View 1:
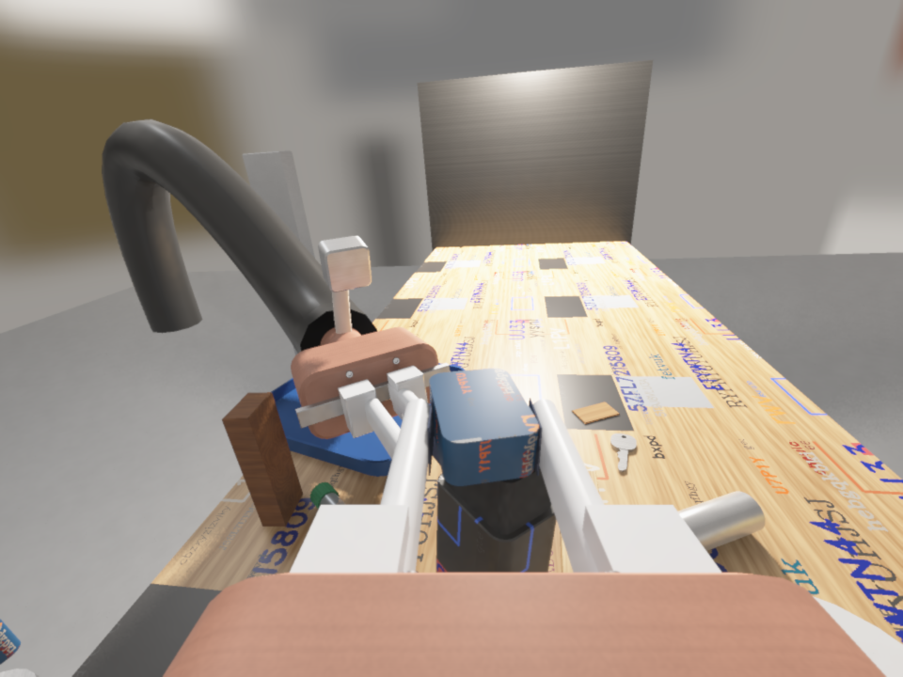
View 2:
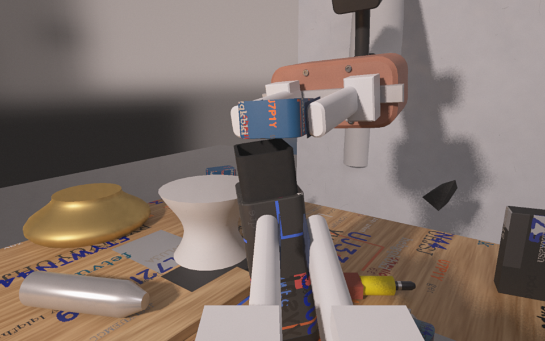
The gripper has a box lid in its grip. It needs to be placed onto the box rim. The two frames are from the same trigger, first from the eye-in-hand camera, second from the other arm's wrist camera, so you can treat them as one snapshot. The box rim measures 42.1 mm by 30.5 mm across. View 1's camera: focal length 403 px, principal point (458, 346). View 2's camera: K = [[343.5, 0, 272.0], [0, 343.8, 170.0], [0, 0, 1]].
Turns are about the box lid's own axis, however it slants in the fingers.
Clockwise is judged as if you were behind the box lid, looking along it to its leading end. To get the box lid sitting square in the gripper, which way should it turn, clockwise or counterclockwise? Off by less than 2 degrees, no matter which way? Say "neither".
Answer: Clockwise

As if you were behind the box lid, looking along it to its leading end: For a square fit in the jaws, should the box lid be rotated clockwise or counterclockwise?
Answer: Clockwise

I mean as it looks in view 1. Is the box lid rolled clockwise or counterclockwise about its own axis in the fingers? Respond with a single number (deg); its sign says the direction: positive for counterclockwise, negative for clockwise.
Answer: +11
